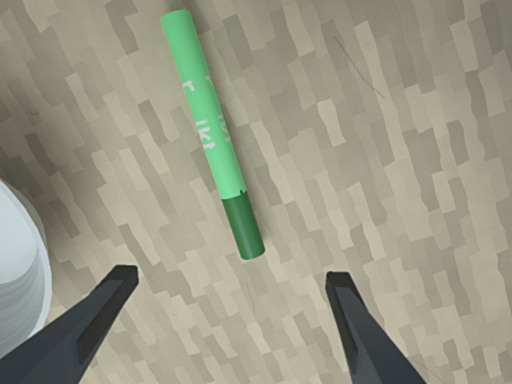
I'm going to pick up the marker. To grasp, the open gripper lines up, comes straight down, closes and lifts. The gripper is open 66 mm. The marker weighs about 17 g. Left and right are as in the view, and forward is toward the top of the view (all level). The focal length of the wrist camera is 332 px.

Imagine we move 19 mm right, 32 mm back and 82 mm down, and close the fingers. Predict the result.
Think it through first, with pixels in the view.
Open fingertips: (222, 255) and (329, 259)
Their height above the table: 10 mm
Way in: clear.
The fingers overlap it by 6 mm from their tips.
They only catch its edge, so the first finger pushes it aside.
Answer: A finger catches its edge, and pushes it aside.

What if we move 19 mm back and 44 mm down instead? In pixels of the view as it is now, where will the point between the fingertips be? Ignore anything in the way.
(240, 267)

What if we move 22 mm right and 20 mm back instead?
(291, 327)

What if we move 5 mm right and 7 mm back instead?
(247, 295)
